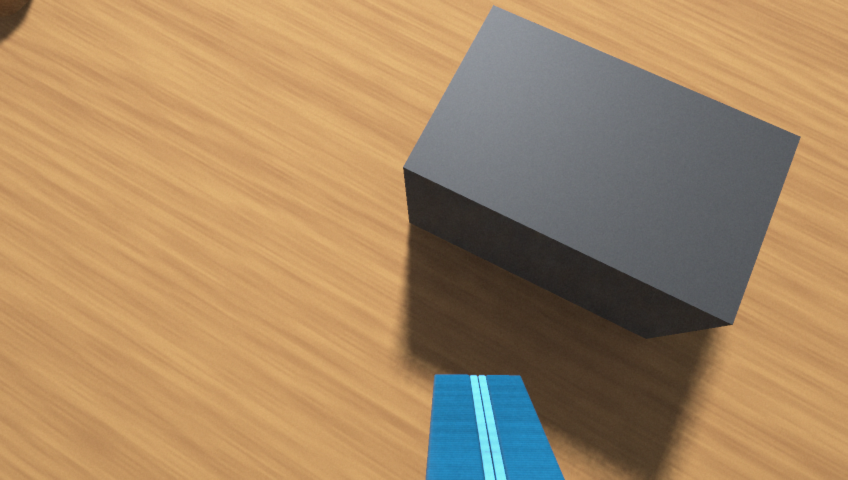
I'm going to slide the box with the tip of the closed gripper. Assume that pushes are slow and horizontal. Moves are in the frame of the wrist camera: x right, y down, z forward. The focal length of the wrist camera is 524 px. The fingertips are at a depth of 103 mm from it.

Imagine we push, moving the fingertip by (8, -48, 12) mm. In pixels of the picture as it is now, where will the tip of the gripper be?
(508, 177)

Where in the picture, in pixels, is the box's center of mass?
(576, 186)

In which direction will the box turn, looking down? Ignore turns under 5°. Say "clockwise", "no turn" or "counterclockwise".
clockwise

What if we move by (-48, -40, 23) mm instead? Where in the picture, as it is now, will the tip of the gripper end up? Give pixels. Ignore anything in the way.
(266, 215)
